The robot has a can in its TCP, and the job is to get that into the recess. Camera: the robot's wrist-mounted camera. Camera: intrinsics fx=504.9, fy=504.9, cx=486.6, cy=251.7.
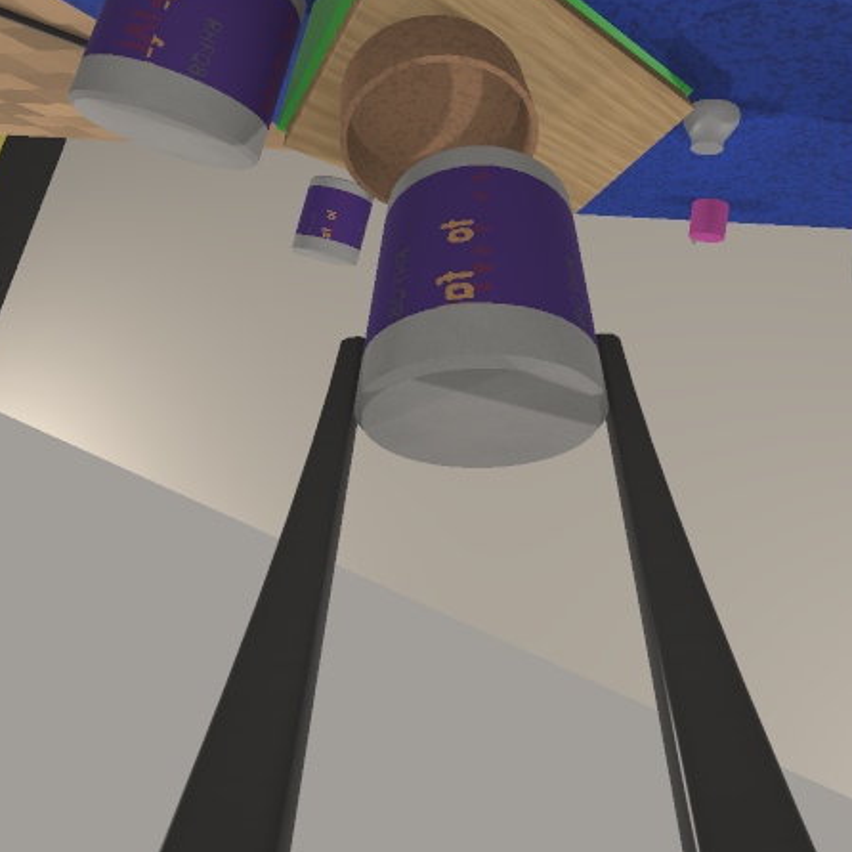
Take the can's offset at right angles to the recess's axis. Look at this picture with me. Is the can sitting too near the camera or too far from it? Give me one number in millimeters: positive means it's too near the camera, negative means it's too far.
-15 mm

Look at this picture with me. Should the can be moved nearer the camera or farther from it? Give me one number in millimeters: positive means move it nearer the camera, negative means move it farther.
+15 mm

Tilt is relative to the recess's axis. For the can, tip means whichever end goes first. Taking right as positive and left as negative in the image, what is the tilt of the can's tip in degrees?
8°

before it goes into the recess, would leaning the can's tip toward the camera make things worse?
no

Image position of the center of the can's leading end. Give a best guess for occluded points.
[479, 216]

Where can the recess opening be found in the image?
[442, 146]

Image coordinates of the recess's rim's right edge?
[532, 130]

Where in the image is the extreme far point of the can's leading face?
[487, 270]

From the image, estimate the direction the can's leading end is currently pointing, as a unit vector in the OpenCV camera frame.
[-0.02, -0.74, 0.67]

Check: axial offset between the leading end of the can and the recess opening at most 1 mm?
no

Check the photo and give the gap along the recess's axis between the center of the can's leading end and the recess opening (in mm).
21 mm

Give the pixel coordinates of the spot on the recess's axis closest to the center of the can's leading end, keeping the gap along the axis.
[449, 190]

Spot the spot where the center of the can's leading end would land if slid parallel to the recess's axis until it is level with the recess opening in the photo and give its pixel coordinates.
[470, 174]
